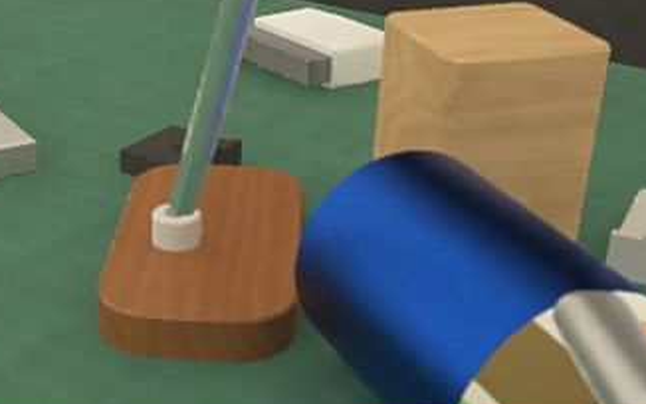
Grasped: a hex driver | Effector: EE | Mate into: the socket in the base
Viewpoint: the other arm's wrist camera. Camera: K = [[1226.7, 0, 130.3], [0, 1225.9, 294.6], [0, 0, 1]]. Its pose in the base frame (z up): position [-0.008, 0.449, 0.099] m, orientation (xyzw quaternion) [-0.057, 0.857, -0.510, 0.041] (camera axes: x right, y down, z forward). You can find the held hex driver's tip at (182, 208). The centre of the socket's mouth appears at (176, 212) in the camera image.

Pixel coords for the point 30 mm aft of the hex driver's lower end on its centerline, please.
(231, 31)
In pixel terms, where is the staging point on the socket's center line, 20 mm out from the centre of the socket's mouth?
(177, 99)
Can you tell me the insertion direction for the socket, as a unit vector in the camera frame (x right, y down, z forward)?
[0.01, 0.88, 0.48]
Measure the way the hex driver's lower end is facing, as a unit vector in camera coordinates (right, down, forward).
[-0.19, 0.73, 0.66]
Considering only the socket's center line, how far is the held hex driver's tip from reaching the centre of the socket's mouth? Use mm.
11.6 mm
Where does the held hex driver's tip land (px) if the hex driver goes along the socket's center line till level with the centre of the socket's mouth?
(182, 278)
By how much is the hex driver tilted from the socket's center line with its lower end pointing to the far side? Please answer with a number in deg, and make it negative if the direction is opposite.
13
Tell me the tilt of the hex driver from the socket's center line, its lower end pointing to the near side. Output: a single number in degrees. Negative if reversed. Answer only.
-13
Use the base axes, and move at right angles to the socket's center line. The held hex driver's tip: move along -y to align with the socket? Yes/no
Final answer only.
yes
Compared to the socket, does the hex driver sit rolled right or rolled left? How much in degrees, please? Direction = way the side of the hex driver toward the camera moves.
Can't tell exactly from this view: somewhere between 40° left and 9° left. A closer look or another angle would help.
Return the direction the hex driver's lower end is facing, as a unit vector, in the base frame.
[0.23, -0.20, -0.95]
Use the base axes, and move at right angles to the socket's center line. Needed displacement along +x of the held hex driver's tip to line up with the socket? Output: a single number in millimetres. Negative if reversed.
3.4
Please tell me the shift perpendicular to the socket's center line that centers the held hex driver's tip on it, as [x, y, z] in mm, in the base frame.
[3.4, -23.9, 0.0]
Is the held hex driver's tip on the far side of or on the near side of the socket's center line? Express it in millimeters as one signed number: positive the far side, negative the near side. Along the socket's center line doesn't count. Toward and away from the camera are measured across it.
-24.1
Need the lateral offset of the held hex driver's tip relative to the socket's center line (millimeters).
24.1 mm
